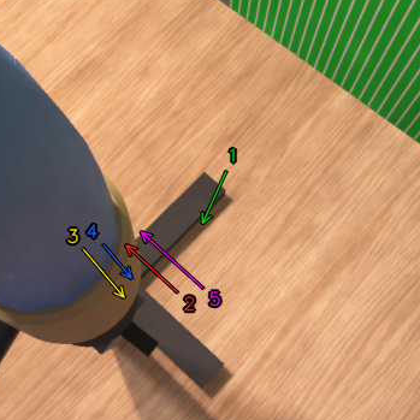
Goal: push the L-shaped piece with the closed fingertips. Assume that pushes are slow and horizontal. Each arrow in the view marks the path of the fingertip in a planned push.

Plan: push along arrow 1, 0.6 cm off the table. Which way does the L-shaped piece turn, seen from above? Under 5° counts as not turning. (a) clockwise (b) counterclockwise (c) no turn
c
